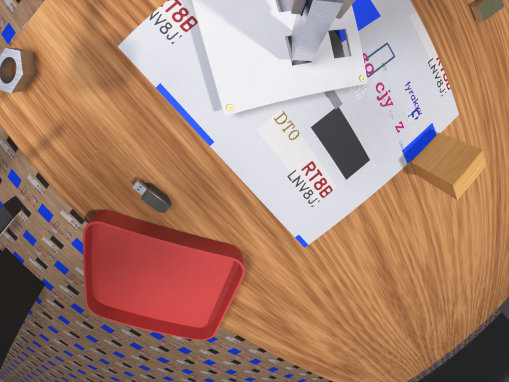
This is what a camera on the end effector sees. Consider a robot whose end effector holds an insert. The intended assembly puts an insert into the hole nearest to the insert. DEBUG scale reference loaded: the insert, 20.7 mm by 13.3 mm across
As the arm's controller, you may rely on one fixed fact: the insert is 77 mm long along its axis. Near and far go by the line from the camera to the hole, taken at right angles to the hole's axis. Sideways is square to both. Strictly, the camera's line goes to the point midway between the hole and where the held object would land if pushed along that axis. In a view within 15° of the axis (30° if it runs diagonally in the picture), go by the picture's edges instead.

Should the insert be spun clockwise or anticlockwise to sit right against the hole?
anticlockwise
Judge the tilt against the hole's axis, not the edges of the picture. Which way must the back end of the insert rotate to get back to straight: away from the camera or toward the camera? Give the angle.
Away from the camera, 2°
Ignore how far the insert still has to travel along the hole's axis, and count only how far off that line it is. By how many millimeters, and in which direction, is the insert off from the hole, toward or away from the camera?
2 mm toward the camera
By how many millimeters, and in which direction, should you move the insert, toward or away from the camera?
2 mm away from the camera
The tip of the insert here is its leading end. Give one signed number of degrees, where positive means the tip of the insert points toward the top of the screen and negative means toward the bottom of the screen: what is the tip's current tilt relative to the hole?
-19
